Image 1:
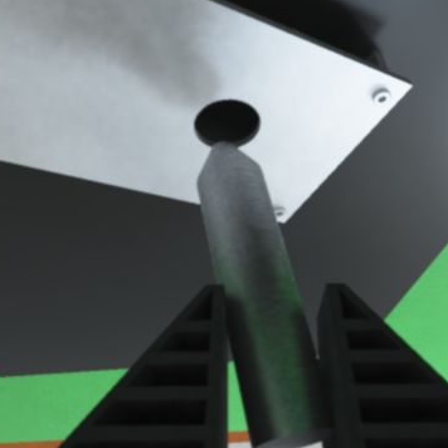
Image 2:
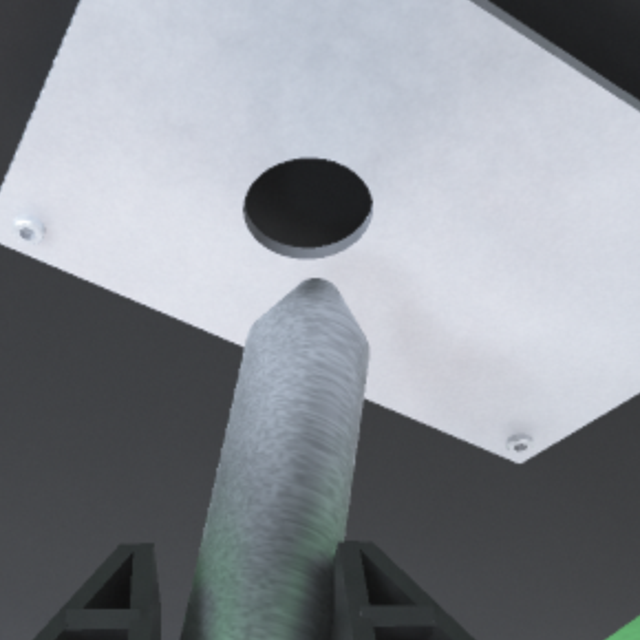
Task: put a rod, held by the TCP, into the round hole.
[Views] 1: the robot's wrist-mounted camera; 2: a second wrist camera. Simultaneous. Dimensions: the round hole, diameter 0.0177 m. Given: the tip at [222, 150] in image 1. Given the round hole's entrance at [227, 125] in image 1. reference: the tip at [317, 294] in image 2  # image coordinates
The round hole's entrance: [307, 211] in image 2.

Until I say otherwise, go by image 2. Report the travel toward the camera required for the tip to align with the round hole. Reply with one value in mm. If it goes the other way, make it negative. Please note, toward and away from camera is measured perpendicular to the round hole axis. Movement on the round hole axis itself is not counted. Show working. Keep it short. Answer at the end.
Image 2: tip at [317, 294], round hole at [307, 211]
Image 1: tip at [222, 150], round hole at [227, 125]
Let g be the gap along the axis, d the offset away from image 2's camera, and s the offset to the right in image 2
s ≈ 1.8 mm
In image 2 it looks 10.4 mm out along the axis: 0.67 g + 0.74 d - 0.01 s = 10.4
In image 1 it looks 5.5 mm out along the axis: 0.7 g - 0.71 d + 0.02 s = 5.5
Solving: g = 11.5 mm, d = 3.7 mm
So: 3.7

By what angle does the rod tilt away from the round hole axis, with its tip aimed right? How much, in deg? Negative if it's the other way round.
6
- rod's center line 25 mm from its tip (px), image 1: [243, 233]
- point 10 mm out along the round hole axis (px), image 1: [230, 154]
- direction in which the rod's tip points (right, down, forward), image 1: [-0.21, -0.86, 0.47]
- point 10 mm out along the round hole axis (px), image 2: [304, 265]
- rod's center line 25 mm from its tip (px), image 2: [289, 447]
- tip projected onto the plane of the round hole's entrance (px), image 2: [320, 232]
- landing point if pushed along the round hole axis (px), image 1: [218, 116]
